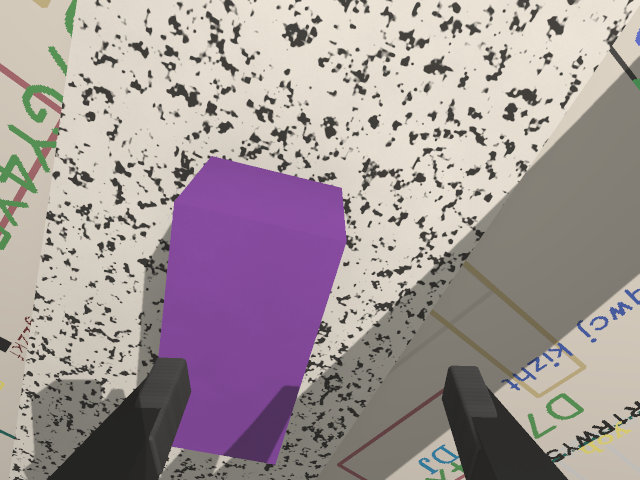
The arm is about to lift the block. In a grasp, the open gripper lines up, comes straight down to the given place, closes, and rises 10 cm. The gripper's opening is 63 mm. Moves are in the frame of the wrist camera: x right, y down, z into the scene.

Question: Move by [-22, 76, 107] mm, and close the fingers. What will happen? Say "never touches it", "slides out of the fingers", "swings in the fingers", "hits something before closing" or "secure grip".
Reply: never touches it

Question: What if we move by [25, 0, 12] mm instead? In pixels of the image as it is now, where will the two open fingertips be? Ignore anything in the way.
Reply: [294, 361] and [522, 367]

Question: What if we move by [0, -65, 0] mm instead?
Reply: [189, 111] and [444, 118]
